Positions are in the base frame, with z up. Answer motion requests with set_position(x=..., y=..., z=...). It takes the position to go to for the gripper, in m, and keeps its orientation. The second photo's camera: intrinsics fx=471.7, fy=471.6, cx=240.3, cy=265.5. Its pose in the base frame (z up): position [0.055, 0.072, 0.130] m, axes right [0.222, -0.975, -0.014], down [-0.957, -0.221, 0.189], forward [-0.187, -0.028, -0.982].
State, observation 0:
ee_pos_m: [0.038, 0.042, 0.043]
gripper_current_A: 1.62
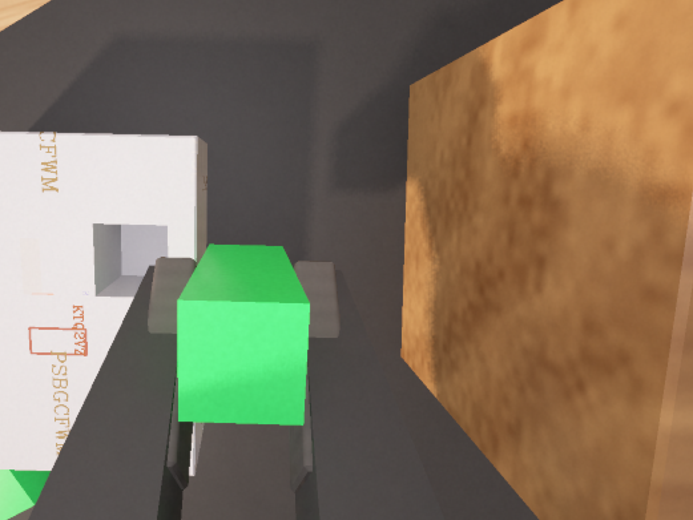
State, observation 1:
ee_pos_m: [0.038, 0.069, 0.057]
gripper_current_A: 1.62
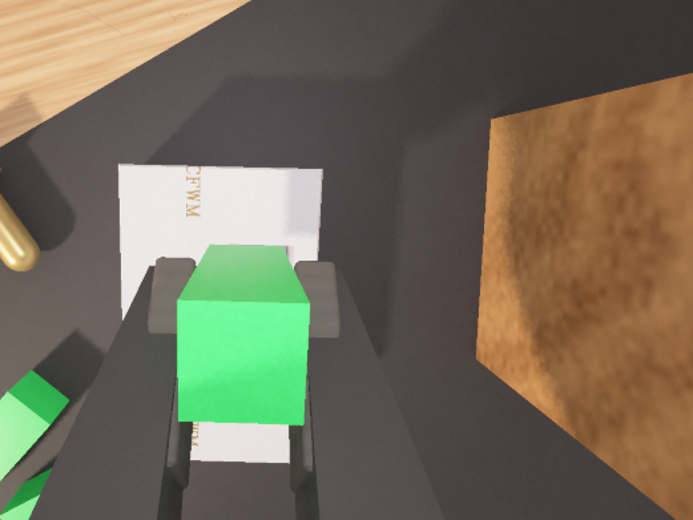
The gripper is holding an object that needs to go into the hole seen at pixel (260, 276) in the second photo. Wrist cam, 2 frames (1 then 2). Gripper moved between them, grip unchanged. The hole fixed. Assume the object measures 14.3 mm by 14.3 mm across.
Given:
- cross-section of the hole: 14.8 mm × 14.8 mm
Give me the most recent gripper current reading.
1.62 A

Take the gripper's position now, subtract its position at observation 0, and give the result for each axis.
[0.000, 0.027, 0.014]

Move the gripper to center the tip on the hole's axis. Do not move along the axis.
set_position(x=0.036, y=0.065, z=0.057)
